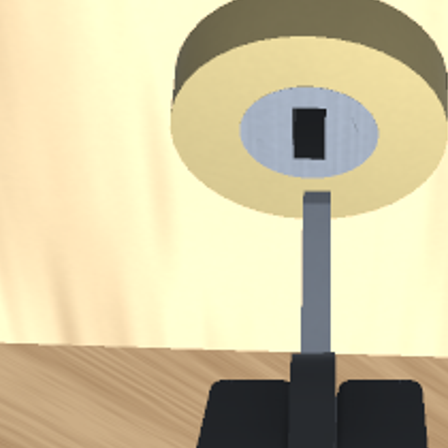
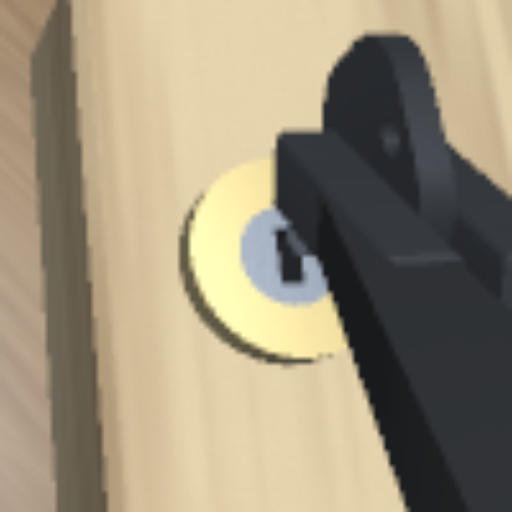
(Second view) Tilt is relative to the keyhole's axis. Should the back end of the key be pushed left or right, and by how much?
Right, 2°
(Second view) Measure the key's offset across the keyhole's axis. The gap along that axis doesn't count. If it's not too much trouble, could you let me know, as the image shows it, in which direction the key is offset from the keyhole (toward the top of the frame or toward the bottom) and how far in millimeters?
Toward the top of the frame, 1.1 mm
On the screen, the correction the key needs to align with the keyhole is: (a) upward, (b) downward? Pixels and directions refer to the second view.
(b) downward
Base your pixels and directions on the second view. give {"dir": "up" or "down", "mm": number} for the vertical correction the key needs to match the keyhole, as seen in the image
{"dir": "down", "mm": 1.1}
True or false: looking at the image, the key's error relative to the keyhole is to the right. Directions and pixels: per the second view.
False
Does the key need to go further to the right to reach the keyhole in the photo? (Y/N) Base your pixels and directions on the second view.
Y
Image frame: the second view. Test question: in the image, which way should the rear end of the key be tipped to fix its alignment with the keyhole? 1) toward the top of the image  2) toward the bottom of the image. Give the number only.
2
